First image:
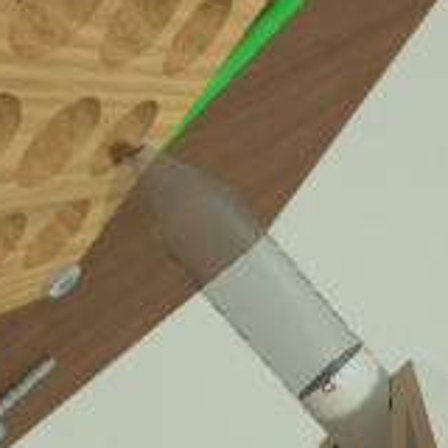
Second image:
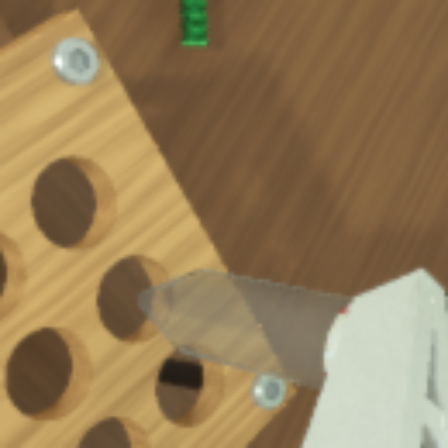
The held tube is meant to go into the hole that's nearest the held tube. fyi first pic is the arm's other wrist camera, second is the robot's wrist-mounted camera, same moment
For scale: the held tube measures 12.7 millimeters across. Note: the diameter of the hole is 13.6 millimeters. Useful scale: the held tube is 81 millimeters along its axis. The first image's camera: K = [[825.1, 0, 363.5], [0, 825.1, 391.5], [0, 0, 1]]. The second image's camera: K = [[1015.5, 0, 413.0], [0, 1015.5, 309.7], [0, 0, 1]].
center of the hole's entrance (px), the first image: (124, 139)
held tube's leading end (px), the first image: (137, 151)
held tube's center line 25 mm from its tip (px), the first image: (258, 290)
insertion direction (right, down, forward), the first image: [-0.74, -0.66, -0.10]
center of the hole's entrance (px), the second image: (136, 299)
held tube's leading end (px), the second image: (146, 300)
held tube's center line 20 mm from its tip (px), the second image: (241, 322)
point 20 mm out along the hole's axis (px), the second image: (218, 308)
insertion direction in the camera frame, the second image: [-0.75, -0.07, 0.66]
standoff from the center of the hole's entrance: 2.3 mm
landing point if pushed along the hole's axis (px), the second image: (137, 299)
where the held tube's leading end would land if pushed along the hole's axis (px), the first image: (124, 139)
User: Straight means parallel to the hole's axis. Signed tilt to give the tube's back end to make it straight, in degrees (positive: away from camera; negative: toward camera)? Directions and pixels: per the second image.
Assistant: -8°
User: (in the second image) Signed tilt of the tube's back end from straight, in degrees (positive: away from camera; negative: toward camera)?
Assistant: +8°
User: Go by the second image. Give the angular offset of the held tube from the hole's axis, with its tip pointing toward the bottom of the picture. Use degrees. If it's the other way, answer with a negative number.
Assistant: -5
